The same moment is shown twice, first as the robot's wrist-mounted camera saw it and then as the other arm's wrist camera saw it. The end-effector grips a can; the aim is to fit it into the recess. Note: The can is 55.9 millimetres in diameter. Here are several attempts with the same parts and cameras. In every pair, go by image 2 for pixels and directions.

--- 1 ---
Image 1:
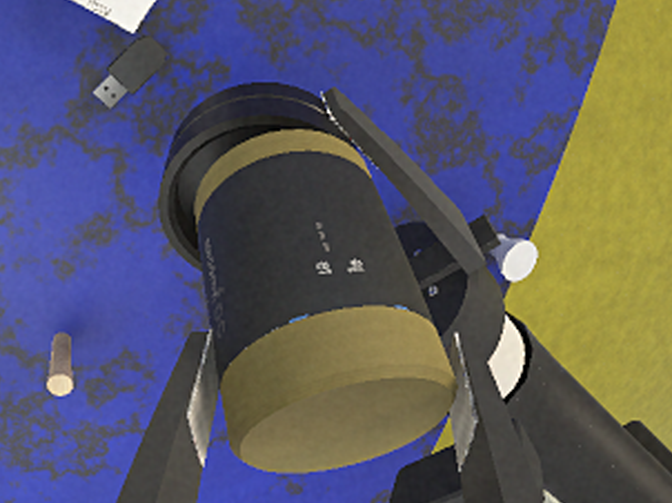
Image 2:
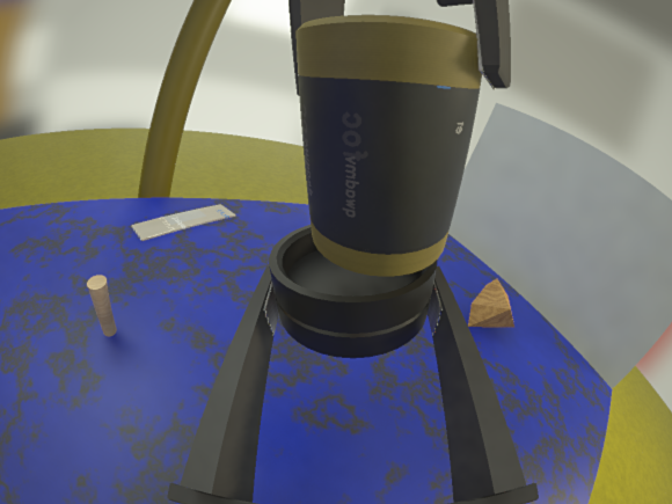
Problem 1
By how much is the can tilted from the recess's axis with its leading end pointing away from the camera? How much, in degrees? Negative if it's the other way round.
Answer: 12.3
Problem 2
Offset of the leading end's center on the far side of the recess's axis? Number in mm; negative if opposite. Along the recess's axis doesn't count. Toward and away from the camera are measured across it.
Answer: 3.5
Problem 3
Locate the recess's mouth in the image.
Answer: x=353, y=249
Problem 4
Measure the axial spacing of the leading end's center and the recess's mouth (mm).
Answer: 6.8 mm

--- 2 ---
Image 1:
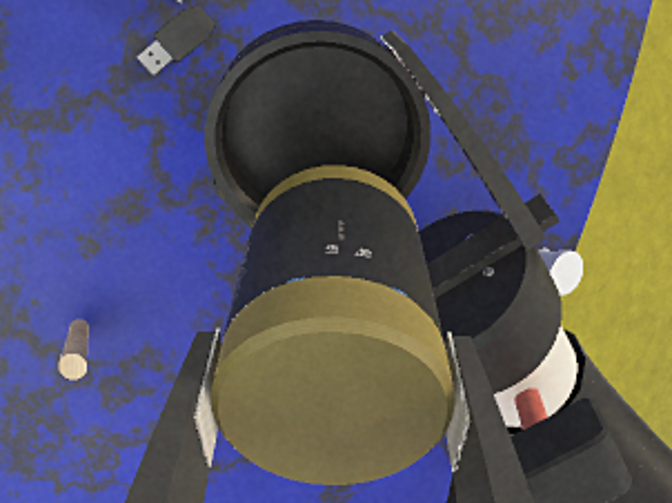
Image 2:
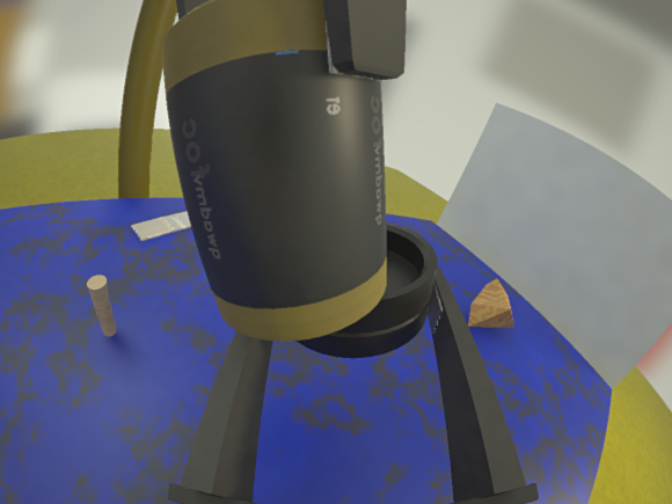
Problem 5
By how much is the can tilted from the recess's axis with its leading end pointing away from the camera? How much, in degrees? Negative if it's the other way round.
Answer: -3.3
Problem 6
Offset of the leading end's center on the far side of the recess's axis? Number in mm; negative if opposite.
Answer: -28.4
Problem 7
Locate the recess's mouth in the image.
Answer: x=353, y=249
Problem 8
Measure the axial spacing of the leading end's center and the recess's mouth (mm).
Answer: 2.2 mm
